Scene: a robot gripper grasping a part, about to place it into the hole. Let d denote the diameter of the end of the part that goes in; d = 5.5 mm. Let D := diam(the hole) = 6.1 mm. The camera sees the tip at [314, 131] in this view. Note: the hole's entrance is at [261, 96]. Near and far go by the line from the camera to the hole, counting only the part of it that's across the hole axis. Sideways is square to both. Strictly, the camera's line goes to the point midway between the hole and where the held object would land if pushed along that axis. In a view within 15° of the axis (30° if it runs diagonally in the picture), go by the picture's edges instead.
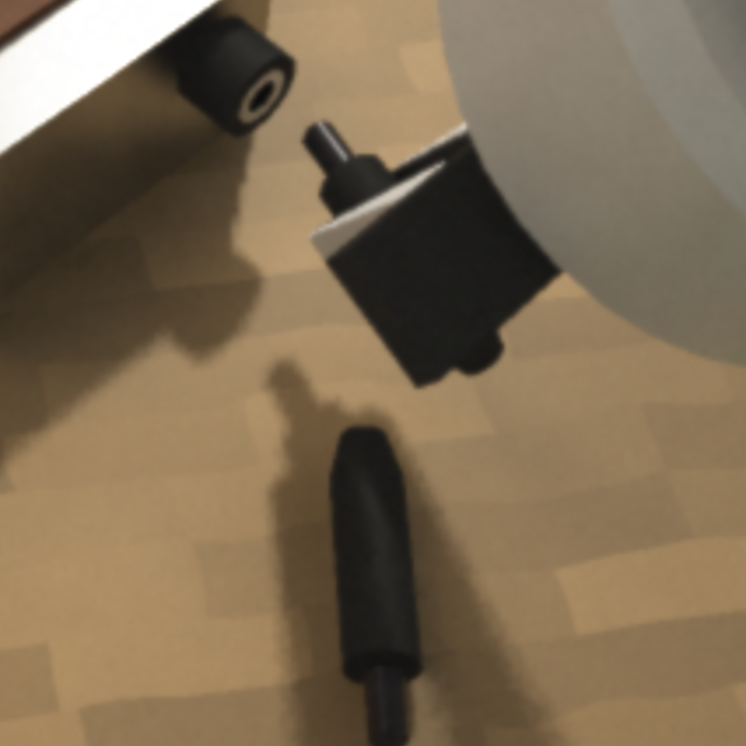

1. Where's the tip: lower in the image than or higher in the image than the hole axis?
higher
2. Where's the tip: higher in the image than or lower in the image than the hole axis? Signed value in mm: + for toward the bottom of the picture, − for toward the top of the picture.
-0.9
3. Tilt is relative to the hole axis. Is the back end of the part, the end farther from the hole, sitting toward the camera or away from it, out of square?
Toward the camera
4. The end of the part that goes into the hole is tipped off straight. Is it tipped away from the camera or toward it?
away
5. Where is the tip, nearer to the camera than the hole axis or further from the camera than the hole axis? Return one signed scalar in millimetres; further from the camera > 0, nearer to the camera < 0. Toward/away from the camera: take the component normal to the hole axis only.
-1.4
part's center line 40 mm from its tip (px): [455, 321]
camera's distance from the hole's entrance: 36.5 cm
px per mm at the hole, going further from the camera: 2.6
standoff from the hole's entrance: 11.1 mm
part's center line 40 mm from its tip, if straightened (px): [520, 292]
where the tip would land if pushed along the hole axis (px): [262, 89]
